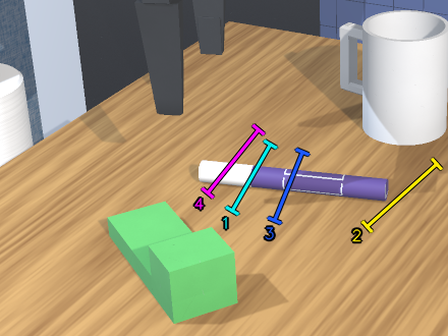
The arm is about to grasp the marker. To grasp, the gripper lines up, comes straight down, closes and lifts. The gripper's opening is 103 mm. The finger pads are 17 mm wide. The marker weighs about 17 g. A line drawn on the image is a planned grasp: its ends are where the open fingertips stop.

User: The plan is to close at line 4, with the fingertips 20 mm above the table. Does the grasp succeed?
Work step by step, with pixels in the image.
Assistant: Open fingertips: (207, 192) and (258, 129)
Way in: clear.
Between the pads: nothing. They close 3 mm short of it.
Answer: No
